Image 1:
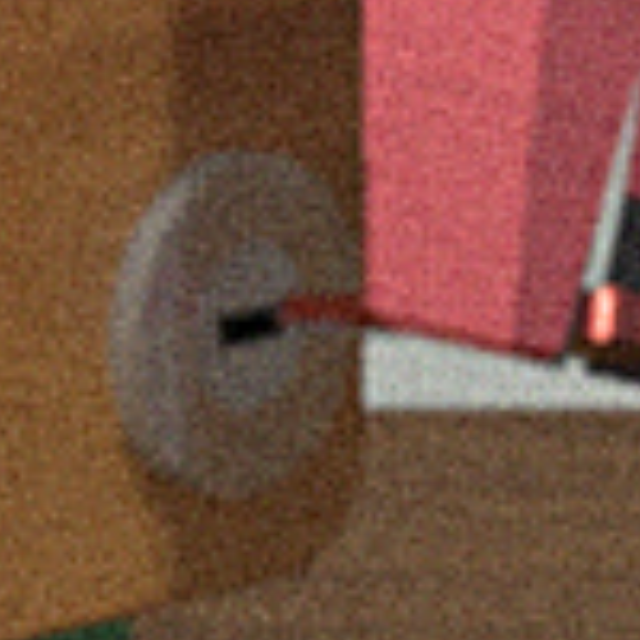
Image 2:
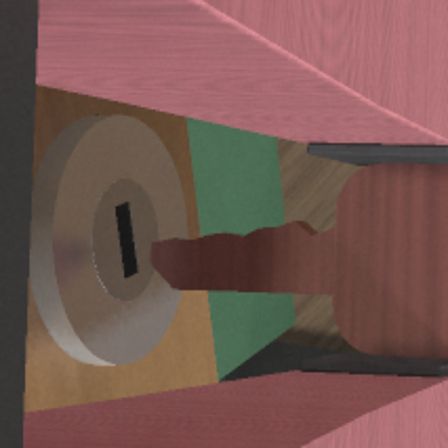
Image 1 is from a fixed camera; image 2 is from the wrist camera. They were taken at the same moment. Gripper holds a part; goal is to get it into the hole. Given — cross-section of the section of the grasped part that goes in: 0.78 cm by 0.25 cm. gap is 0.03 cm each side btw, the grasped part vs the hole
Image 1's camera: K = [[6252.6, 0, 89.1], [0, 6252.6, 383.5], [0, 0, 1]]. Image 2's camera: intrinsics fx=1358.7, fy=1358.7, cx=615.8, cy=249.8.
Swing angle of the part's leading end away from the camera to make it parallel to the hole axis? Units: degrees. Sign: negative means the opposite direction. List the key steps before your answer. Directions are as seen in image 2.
If it were straight, the part would be seen about 61° from end-on
It's seen about 56° from end-on
Its tail end leans 61 - 56 = 5° towards the camera, so its leading end points away from the camera
Answer: -5

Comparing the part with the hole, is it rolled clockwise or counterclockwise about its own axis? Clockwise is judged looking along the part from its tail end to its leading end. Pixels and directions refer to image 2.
clockwise

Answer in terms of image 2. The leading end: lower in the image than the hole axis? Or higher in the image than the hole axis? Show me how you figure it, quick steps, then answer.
Leading end at (157, 253), hole at (126, 240)
Gap along the axis ≈ 4.7 mm
Pushed straight in, it lands at (119, 253)
Its miss has a component of 13.2 px down in the image
Scale that way ≈ 8.93 px/mm
Offset = 13.2 / 8.93 = 1.5 mm
Answer: lower

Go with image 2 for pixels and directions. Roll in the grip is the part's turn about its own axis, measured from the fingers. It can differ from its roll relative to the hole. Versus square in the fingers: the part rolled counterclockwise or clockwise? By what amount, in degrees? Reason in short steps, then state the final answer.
Across its leading end, its midline runs from (157, 264) to (157, 242)
Square in the fingers, that would run from (157, 264) to (157, 242)
So it's rolled about 0°
Answer: 0°

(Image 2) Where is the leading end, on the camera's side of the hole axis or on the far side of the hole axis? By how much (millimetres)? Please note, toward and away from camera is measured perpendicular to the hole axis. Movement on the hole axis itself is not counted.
camera's side, 1.5 mm
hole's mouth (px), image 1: (250, 326)
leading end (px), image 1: (286, 312)
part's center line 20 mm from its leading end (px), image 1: (482, 321)
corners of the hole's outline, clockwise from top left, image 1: (217, 314), (284, 301), (283, 337), (217, 351)
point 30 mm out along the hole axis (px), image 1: (542, 375)
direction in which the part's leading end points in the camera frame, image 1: [-0.75, -0.04, 0.66]
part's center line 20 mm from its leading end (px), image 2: (320, 257)
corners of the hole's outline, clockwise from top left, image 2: (114, 206), (128, 200), (138, 272), (124, 279)
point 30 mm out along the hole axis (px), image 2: (379, 240)
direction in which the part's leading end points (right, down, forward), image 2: [-0.96, -0.02, 0.27]
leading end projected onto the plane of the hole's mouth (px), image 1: (242, 305)
